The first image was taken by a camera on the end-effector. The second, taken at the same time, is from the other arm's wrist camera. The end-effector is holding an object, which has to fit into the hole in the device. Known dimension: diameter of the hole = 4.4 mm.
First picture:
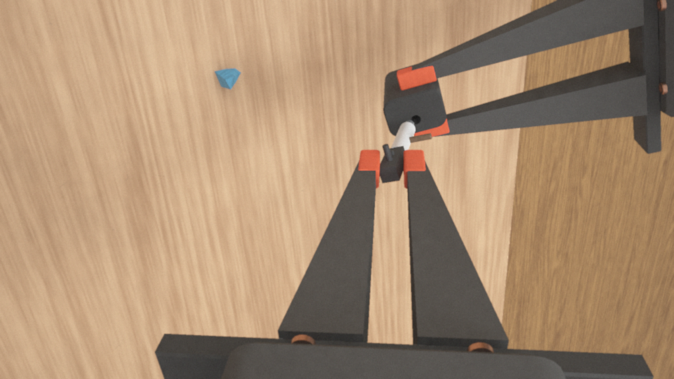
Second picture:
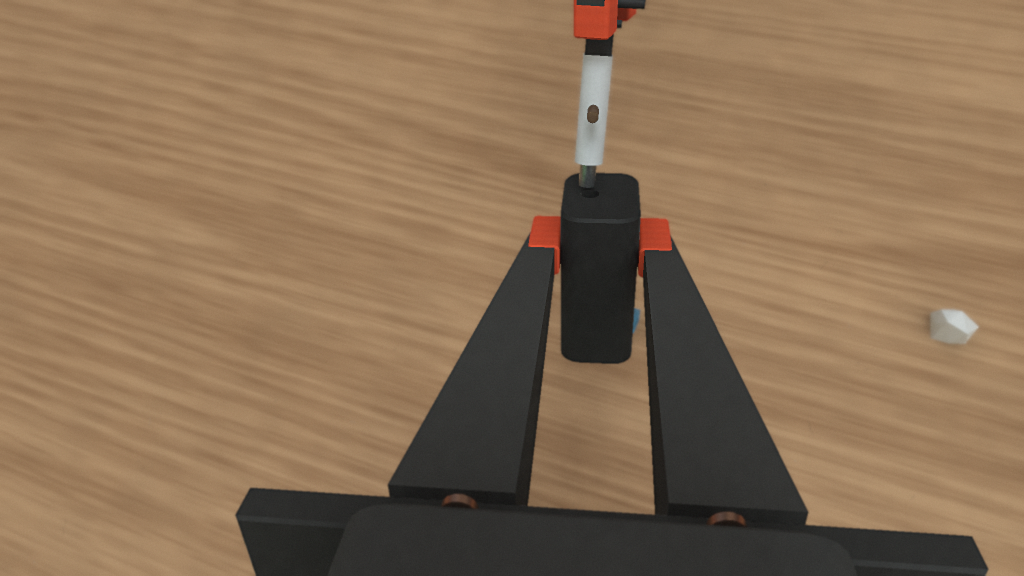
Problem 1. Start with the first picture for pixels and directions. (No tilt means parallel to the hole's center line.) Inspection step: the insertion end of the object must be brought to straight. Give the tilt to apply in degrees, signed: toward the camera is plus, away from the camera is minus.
2°
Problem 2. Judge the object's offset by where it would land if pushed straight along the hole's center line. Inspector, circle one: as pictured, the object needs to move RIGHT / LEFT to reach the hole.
Right
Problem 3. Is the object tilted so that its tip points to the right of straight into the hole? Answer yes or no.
yes
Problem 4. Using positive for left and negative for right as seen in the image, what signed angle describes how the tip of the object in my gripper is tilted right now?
-10°
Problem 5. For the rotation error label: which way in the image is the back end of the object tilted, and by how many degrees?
Left, 10°
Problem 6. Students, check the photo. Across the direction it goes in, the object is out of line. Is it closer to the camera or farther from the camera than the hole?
Farther
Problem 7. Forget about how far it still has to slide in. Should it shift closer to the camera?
Yes
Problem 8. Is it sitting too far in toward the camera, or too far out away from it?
Too far out away from it
